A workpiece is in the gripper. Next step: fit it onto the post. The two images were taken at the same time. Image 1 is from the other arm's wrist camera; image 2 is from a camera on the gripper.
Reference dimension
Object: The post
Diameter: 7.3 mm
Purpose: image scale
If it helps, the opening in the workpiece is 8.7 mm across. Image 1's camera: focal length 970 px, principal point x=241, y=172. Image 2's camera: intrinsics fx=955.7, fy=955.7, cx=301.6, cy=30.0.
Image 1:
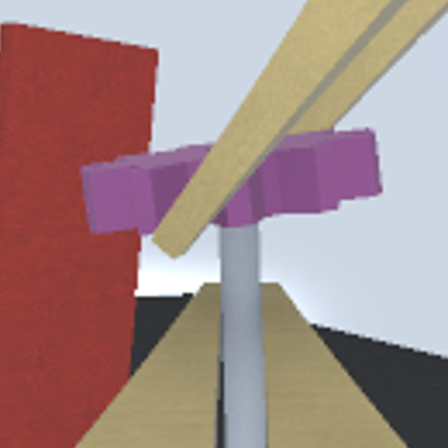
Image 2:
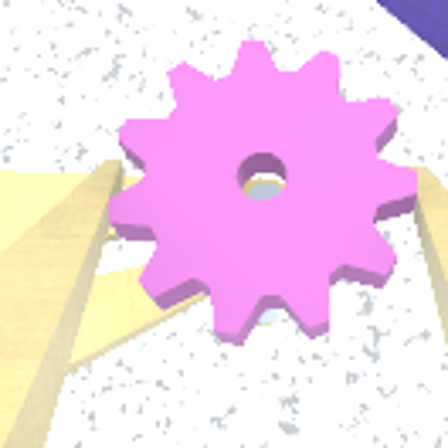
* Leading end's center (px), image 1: x=235, y=205
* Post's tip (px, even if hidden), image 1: x=238, y=222
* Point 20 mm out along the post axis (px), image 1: x=235, y=110
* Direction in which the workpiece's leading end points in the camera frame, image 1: [0.13, 0.99, 0.09]
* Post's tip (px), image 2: x=266, y=202
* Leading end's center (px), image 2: x=265, y=195
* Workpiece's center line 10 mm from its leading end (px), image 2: x=261, y=176
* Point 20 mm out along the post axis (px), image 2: x=267, y=173
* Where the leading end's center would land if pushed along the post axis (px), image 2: x=265, y=199
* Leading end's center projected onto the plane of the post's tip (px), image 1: x=235, y=222
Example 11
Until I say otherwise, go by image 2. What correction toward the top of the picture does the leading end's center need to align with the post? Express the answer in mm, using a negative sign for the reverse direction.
-0.5
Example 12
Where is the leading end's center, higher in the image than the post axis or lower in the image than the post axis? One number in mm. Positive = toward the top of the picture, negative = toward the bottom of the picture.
0.5
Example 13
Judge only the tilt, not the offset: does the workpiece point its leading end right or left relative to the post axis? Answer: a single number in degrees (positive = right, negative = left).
4
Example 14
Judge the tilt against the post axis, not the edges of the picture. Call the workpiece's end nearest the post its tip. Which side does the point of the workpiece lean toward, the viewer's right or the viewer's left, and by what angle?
The viewer's right, 4°
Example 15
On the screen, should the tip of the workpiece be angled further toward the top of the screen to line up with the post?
Yes
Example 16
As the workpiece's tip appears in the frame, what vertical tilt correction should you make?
Tip tilted up
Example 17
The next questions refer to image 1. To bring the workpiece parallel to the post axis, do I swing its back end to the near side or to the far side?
Far side
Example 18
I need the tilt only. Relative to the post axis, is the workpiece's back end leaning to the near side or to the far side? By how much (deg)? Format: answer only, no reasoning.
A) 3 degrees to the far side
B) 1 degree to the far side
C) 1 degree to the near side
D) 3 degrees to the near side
D
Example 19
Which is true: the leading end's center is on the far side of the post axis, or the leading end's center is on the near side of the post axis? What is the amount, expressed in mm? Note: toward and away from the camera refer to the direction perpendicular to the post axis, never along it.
Near side, 0.1 mm
